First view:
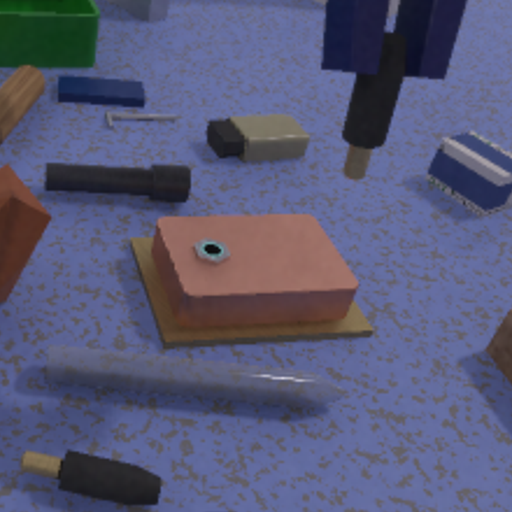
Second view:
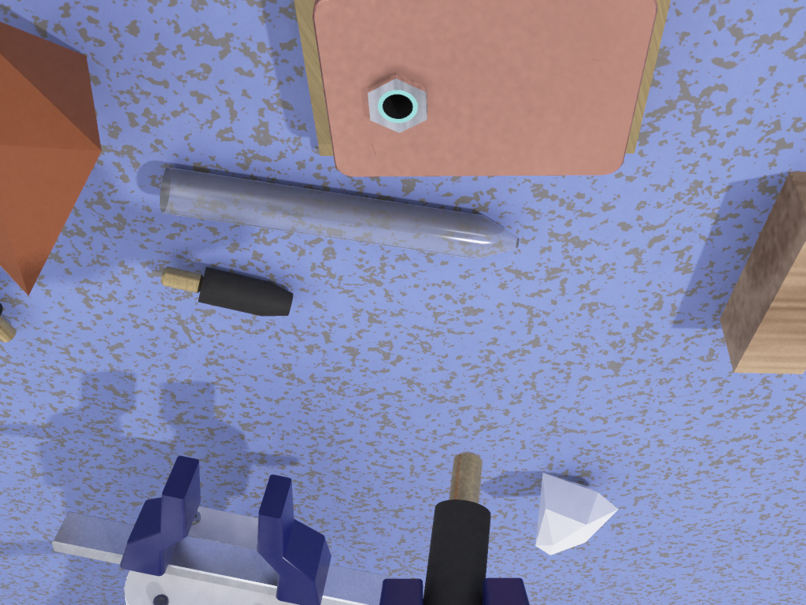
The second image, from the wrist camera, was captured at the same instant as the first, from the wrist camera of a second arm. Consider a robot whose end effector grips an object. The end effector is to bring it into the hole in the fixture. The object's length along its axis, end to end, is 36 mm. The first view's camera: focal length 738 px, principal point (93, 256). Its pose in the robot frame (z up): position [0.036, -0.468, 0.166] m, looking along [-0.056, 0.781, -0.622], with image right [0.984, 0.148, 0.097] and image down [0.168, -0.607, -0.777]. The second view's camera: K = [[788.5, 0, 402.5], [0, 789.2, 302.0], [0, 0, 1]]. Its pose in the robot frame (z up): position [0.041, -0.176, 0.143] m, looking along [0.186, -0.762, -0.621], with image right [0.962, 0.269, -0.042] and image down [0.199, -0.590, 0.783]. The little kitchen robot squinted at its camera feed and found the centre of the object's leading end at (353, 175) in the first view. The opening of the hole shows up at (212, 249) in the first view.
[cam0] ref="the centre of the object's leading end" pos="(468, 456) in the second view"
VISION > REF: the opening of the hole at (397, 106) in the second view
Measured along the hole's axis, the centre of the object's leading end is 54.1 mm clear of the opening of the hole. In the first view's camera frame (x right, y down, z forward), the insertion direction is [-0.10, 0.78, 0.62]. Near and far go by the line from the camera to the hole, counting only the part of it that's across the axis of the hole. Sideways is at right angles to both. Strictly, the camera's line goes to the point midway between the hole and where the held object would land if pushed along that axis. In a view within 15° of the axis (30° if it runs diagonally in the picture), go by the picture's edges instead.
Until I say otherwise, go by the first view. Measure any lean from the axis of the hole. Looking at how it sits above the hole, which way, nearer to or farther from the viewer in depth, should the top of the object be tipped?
Away from the viewer
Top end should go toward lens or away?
away
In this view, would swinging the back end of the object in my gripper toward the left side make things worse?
Yes
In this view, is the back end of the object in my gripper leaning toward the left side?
Yes
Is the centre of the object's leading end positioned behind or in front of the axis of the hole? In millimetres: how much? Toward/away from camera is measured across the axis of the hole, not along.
27.0 mm in front
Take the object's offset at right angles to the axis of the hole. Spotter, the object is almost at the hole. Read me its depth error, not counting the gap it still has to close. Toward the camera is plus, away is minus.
+27.0 mm
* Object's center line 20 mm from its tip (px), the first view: (372, 103)
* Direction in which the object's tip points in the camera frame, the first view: [0.00, 0.77, 0.64]
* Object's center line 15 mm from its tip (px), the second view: (460, 533)
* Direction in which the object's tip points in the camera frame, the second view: [0.15, -0.78, 0.61]
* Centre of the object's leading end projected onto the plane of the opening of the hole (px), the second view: (466, 244)
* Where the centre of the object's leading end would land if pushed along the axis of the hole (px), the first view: (295, 330)
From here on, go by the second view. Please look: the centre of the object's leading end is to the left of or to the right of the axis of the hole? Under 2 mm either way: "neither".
Right
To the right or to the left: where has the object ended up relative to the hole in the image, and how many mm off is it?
To the right, 15.1 mm
